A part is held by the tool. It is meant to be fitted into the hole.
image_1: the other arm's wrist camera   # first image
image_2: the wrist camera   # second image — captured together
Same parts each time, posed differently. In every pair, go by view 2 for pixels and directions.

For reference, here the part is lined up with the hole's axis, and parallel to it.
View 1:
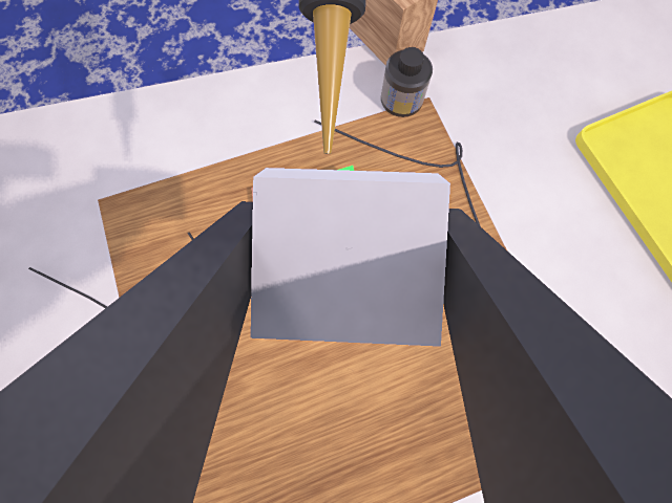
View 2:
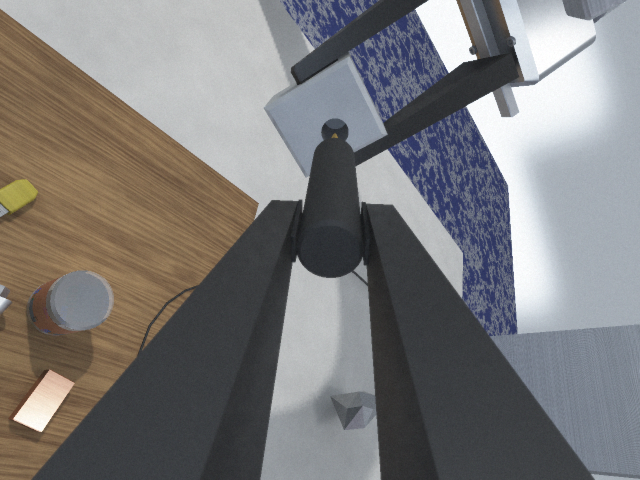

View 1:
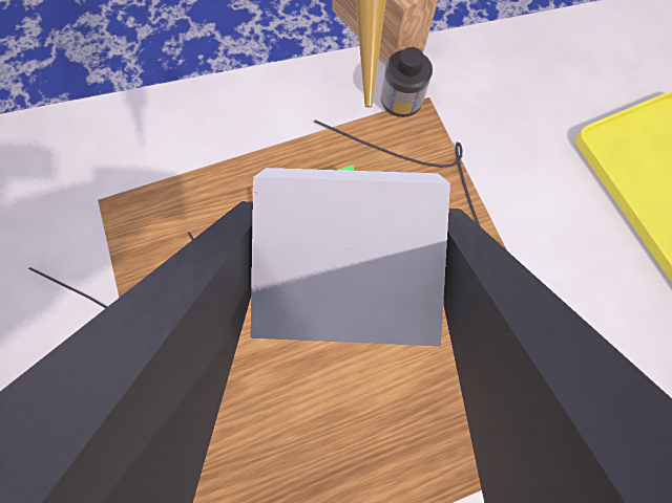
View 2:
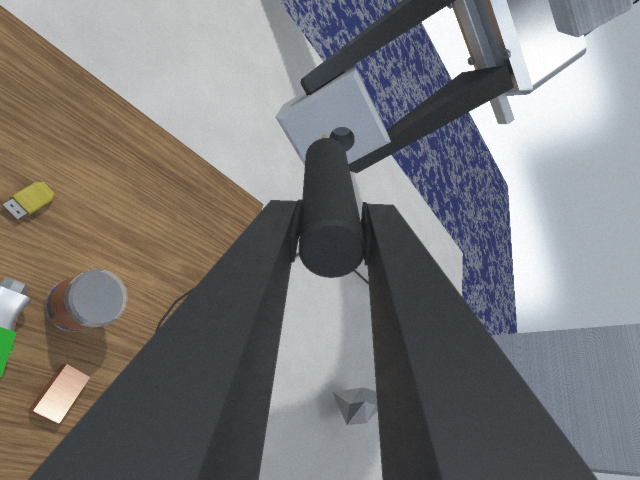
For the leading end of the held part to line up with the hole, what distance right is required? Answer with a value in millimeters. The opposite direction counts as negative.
+8.1
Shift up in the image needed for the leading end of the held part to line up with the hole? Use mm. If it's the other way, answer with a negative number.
-6.5
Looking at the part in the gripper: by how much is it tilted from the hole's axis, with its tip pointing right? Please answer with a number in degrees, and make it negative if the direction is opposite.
-3
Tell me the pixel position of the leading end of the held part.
(324,135)

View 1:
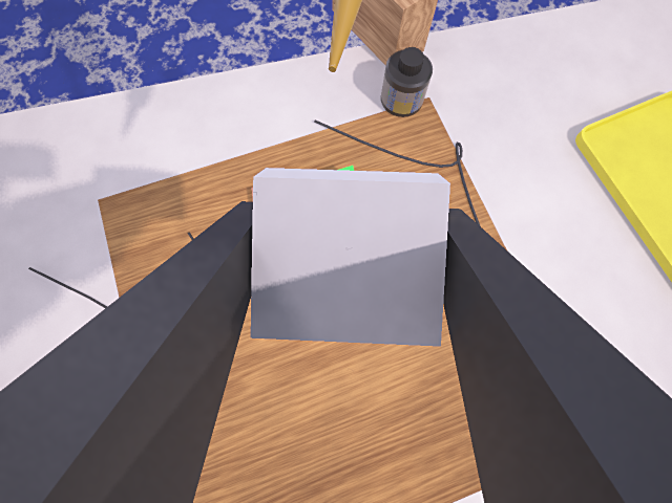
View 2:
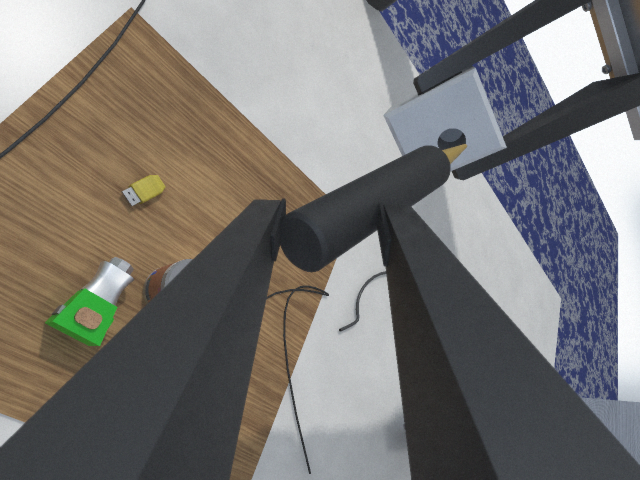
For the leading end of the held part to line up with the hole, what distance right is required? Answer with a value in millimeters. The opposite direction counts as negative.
-4.4
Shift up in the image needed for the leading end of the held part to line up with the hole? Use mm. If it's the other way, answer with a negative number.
-3.3
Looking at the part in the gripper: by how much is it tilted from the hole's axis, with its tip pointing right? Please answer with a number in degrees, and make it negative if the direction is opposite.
+23
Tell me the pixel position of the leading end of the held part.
(465,146)

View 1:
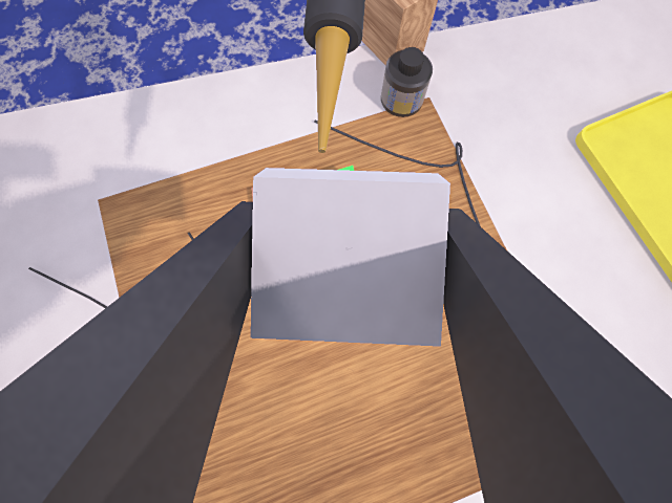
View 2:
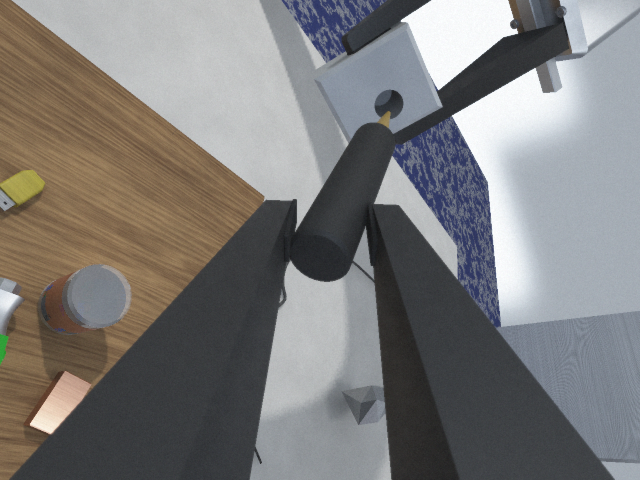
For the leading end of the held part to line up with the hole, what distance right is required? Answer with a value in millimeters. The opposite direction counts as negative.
+1.0
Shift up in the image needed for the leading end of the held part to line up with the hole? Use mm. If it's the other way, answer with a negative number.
+2.3
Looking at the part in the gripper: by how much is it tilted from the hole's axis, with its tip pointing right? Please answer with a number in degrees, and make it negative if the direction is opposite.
+17
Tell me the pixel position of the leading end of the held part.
(388,113)

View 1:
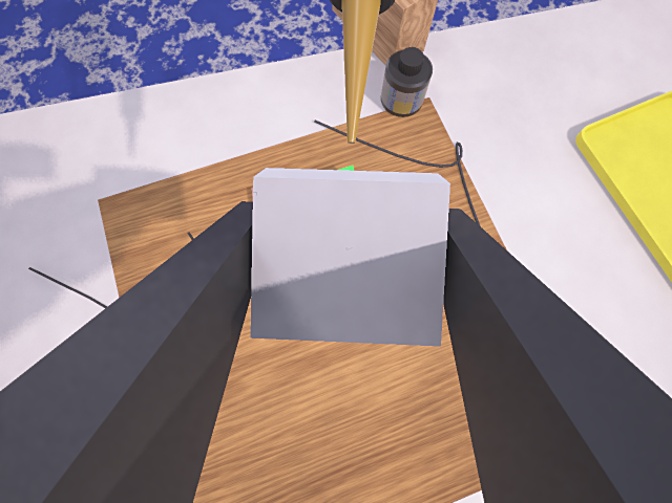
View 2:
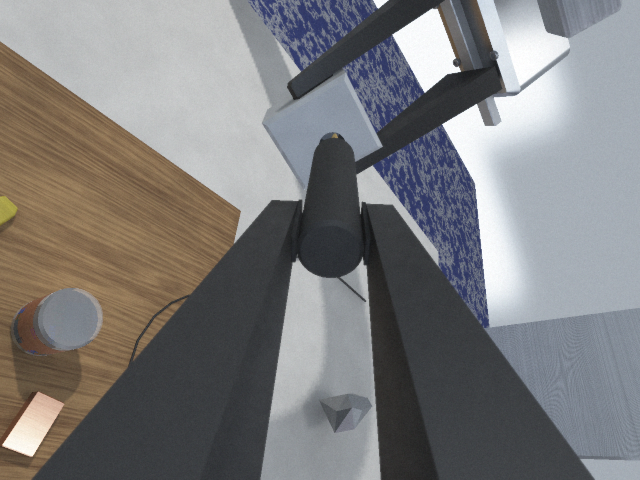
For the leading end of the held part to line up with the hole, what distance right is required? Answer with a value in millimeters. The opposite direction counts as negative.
-2.2
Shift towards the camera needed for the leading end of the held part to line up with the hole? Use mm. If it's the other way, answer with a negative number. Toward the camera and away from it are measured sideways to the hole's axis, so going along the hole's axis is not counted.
-6.5
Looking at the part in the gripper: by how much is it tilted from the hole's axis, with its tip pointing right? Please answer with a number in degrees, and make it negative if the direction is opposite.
+4
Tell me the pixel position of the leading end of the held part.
(334,135)
